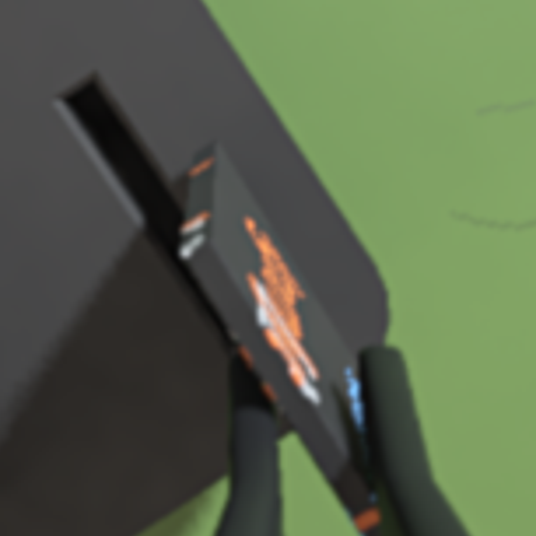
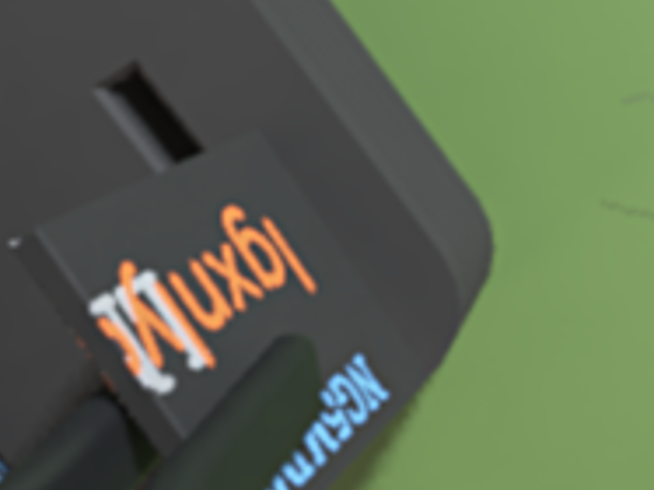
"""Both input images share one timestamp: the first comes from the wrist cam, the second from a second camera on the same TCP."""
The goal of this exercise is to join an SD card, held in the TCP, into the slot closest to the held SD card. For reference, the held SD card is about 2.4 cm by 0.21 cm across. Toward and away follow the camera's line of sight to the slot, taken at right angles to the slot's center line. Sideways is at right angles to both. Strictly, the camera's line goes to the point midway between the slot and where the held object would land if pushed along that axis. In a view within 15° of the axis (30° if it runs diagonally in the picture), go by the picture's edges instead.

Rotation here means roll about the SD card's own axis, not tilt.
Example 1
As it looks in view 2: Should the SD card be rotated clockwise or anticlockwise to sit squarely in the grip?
Clockwise
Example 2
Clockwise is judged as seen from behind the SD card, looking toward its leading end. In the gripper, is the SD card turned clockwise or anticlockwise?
Anticlockwise
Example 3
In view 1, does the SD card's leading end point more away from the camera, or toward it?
Away
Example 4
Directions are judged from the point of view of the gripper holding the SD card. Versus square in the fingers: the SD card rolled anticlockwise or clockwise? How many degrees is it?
29° anticlockwise
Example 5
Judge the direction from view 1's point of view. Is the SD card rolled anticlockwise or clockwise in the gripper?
Anticlockwise
